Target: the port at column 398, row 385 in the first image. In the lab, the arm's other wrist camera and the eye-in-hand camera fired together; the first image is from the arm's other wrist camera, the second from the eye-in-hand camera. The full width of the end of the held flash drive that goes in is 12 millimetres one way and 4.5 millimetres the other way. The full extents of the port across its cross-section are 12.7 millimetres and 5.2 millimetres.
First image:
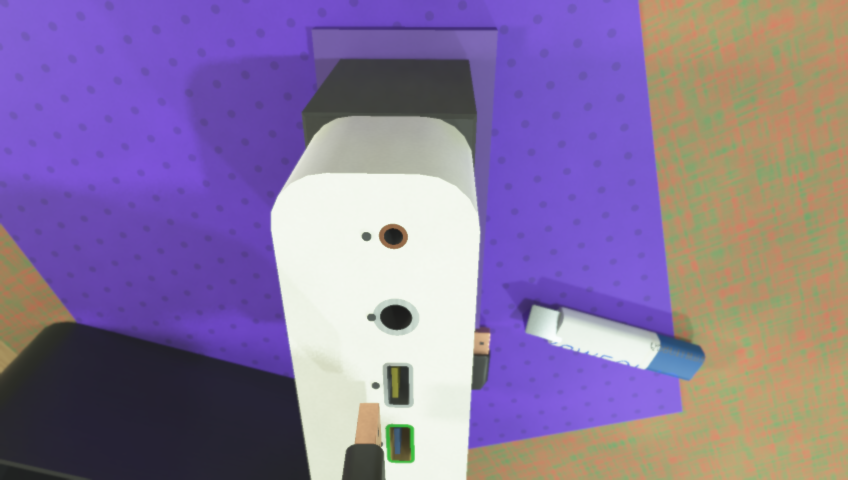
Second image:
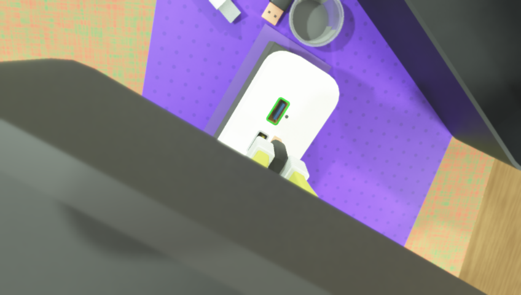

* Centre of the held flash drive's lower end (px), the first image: (370, 420)
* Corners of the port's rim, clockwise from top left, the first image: (386, 365), (408, 366), (409, 405), (388, 404)
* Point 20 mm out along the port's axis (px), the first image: (391, 456)
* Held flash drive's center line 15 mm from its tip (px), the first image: (365, 477)
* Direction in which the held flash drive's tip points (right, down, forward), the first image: [0.00, -0.50, 0.86]
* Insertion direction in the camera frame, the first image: [0.04, -0.51, 0.86]
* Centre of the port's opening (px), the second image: (257, 143)
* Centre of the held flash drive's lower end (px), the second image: (272, 146)
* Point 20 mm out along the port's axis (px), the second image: (258, 155)
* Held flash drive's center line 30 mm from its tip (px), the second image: (274, 166)
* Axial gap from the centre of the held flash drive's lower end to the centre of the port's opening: 7 mm
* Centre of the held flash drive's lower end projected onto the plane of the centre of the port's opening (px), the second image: (271, 142)
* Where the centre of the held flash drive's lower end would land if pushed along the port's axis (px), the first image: (374, 397)
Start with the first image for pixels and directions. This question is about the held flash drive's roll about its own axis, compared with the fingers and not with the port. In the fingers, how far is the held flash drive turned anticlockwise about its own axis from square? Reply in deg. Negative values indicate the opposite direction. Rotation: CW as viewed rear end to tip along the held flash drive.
0
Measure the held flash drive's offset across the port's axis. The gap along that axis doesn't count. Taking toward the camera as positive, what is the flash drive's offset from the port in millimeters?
-5 mm
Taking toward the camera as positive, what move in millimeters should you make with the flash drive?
5 mm
